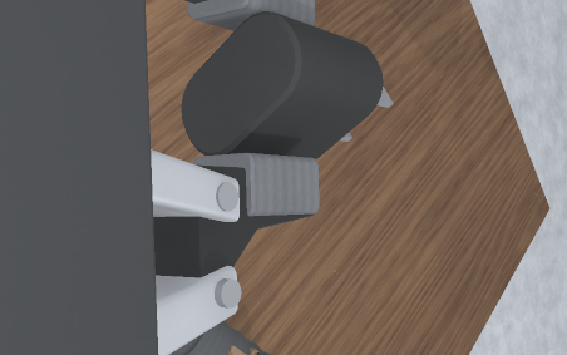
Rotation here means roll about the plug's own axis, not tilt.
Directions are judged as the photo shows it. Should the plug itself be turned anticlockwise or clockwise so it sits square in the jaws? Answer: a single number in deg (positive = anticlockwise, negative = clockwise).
-32
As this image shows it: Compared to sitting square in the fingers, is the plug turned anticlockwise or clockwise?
anticlockwise
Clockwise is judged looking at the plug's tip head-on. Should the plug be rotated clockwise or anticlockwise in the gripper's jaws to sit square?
anticlockwise
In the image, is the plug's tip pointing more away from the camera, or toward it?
away
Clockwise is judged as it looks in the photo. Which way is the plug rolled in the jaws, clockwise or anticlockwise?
anticlockwise
